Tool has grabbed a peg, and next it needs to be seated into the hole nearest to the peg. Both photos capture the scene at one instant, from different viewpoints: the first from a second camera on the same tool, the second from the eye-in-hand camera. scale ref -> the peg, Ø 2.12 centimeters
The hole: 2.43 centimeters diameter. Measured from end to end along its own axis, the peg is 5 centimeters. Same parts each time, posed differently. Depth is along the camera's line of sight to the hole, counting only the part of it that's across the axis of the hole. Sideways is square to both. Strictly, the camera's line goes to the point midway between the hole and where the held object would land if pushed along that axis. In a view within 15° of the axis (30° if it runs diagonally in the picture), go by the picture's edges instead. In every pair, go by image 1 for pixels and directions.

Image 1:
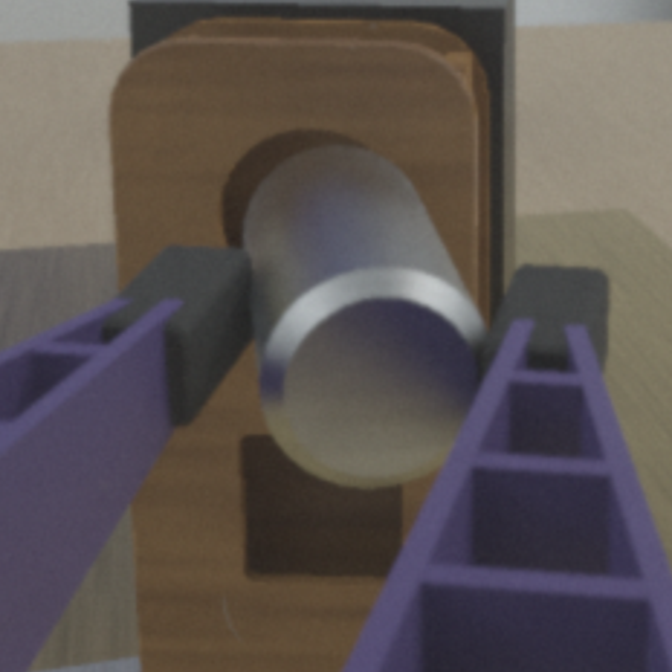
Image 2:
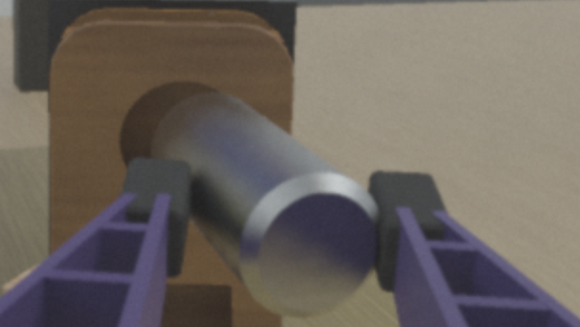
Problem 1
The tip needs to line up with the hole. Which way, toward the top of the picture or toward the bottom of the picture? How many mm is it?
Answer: down, 1.4 mm
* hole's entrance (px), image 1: (313,223)
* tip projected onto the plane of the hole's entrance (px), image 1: (343,212)
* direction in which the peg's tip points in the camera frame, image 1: [-0.25, -0.23, 0.94]
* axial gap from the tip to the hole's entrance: 6.3 mm

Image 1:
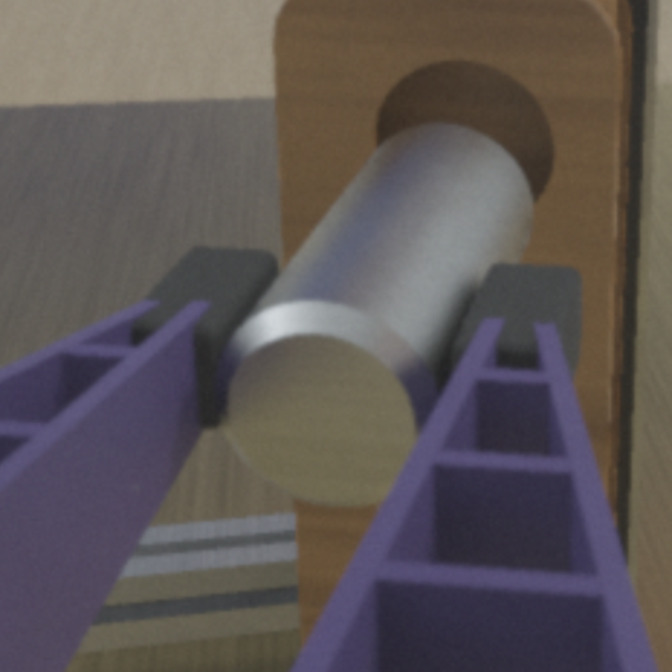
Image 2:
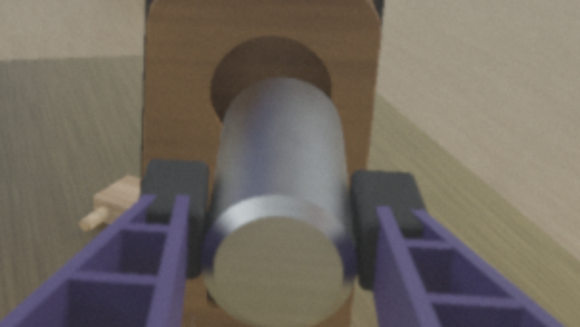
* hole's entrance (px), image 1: (462,148)
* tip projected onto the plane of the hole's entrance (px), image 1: (476,150)
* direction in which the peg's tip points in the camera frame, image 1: [0.14, -0.35, 0.93]
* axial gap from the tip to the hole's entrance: 17.7 mm

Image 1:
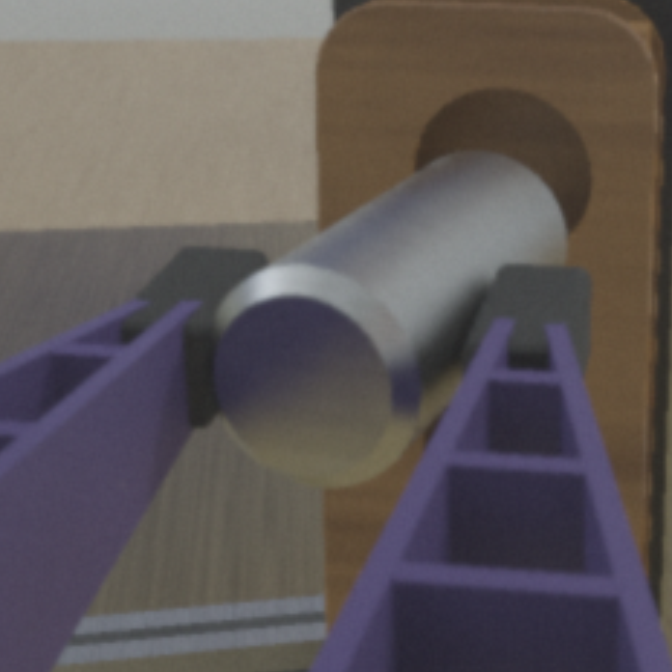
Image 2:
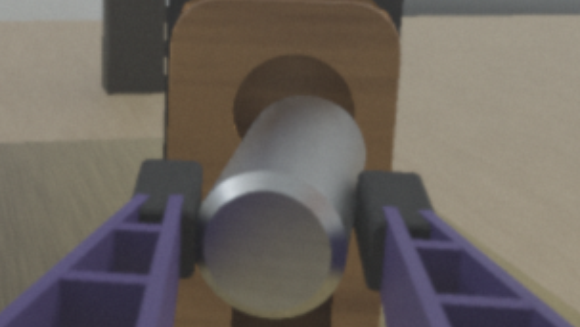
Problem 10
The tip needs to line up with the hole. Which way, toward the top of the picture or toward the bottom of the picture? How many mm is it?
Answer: up, 1.7 mm
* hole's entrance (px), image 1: (501,177)
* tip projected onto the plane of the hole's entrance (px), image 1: (512,190)
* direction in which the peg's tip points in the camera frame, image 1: [0.26, -0.21, 0.94]
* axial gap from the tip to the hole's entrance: 19.9 mm
